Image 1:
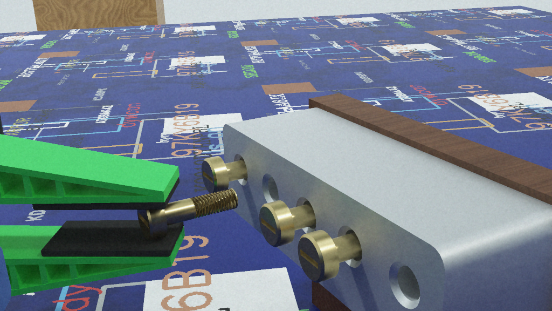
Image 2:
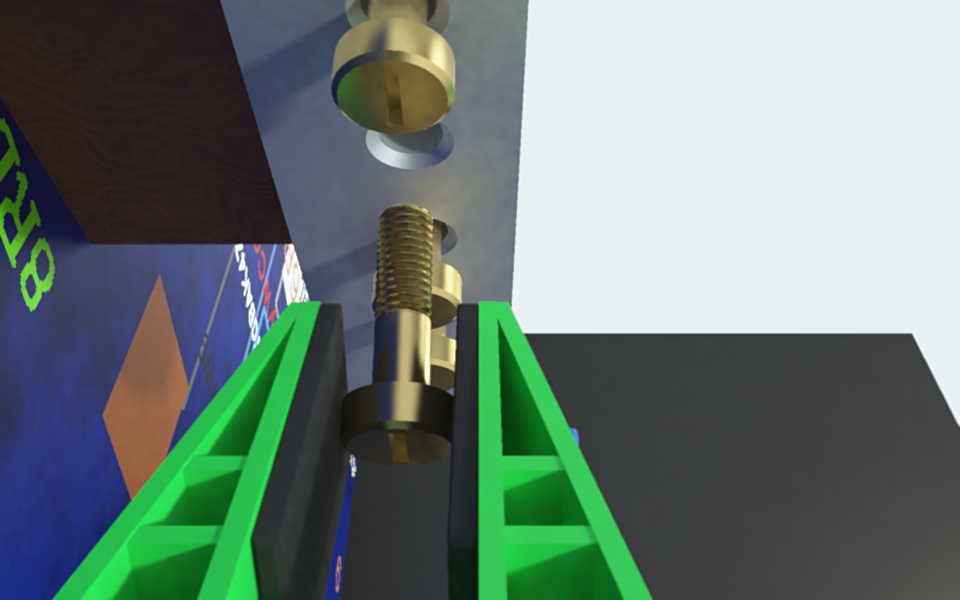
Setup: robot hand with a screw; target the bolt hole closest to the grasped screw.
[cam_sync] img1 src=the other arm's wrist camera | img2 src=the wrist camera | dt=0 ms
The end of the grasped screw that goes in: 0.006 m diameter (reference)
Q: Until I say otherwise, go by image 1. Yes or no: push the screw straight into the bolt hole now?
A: No. Shift the screw 0.8 mm nearer to the camera. Then guide it straight in.
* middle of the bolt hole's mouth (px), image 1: (270, 190)
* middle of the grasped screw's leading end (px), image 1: (233, 198)
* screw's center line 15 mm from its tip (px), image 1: (184, 210)
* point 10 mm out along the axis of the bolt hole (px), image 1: (238, 198)
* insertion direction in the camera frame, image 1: [0.88, -0.19, 0.44]
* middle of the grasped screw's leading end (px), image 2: (405, 217)
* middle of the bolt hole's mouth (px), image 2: (410, 142)
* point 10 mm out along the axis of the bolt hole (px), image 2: (406, 213)
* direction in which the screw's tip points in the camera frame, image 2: [-0.01, -0.88, 0.48]
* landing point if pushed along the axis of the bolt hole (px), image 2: (409, 137)
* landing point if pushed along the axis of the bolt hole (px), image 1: (268, 189)
